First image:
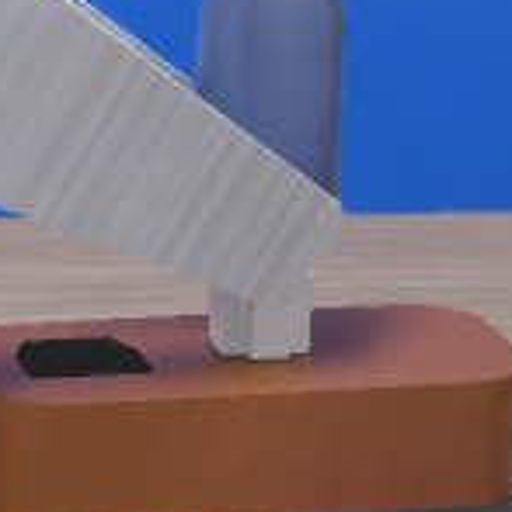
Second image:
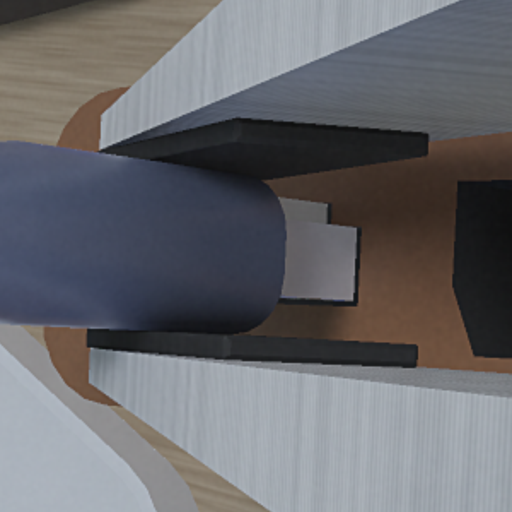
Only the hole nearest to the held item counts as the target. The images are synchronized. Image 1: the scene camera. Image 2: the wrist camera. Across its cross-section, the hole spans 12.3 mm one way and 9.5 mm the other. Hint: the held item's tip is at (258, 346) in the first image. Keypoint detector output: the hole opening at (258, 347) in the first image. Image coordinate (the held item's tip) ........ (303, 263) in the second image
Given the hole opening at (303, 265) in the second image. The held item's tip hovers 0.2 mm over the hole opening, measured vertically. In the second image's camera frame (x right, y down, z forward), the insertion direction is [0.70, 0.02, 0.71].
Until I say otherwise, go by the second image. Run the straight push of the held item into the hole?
Yes. It's lined up and straight, so guide it straight in.
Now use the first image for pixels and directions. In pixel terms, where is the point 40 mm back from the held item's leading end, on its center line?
(270, 44)
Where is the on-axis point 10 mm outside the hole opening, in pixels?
(262, 273)
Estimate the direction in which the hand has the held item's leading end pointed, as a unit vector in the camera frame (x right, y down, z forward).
[-0.02, 0.93, 0.37]
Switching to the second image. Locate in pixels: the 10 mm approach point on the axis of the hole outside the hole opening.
(239, 259)
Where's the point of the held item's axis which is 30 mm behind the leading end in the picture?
(92, 243)
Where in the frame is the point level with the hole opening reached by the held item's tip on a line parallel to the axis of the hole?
(304, 263)
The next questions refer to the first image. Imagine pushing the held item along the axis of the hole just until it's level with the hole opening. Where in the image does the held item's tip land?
(258, 347)
